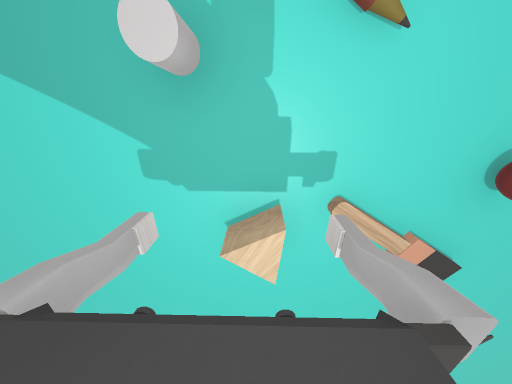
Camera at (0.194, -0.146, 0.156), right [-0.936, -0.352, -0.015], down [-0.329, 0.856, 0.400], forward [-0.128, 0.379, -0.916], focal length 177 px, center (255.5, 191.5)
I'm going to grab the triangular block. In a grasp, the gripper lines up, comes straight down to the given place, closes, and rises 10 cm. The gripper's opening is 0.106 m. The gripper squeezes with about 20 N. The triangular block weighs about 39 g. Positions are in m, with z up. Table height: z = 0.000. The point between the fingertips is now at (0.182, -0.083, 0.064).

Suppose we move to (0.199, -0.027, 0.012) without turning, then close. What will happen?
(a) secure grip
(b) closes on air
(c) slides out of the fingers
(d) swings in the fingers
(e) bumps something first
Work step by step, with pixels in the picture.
Open fingertips: (158, 233) and (264, 235)
Their height above the table: 0.012 m
Way in: a finger hits the triangular block at (268, 249).
Answer: e
